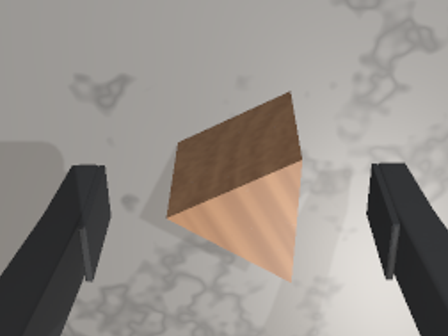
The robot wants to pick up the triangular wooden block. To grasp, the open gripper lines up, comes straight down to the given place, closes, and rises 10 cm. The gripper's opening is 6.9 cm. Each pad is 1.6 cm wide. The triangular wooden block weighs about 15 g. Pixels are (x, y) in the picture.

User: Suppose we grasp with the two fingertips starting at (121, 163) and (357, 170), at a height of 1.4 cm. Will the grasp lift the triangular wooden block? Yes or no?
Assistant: Yes
